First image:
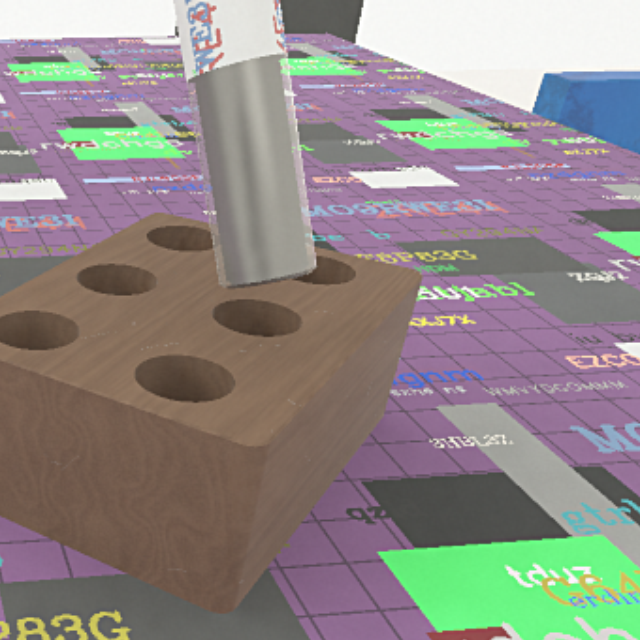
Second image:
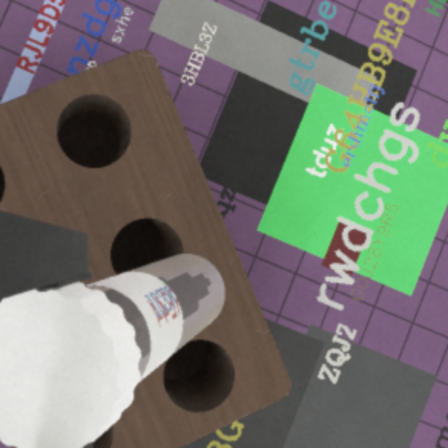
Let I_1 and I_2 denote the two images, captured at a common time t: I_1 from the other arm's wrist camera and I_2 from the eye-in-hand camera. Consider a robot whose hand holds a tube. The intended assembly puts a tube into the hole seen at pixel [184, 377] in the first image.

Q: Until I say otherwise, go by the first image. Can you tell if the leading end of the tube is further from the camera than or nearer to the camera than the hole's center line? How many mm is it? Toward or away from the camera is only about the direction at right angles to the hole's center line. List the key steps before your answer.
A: The first image: tip at [267, 279], hole at [184, 377]
The second image: tip at [188, 291], hole at [199, 376]
Let g be the gap along the axis, d the offset away from the first image's camera, and s the offset to the right in the first image
s ≈ 14.8 mm
In the first image it looks 25.1 mm out along the axis: 0.89 g + 0.46 d - 0.02 s = 25.1
In the second image it looks -20.1 mm out along the axis: 0.29 g - 0.95 d - 0.08 s = -20.1
Solving: g = 15.8 mm, d = 24.7 mm
=> 24.7 mm further

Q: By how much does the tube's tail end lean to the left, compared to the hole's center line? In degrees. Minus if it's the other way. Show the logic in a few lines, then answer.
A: Tip at [267, 279]
50 mm back along its center line: [234, 58]
If it were straight, that would be at [311, 51]
The difference has a component of 75.1 px to the left
At about 4.83 px/mm, that's 75.1 / 4.83 = 15.5 mm
Its tail end leans asin(15.5 / 50) = 18° that way, so its tip points to the right
=> 18

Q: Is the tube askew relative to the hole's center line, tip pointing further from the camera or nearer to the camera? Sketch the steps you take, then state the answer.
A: If it were straight, the tube would be seen about 69° from end-on
It's seen about 85° from end-on
Its tail end leans 85 - 69 = 16° further from the camera, so its tip points nearer to the camera
=> nearer
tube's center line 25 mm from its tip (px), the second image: [163, 305]
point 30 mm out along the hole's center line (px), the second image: [220, 401]
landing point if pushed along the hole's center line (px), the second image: [179, 285]
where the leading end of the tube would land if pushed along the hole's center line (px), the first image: [256, 340]

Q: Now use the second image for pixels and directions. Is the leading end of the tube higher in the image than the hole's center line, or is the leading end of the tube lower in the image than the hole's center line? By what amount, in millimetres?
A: 28.0 mm higher

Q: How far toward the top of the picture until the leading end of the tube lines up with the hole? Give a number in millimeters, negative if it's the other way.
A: -28.0
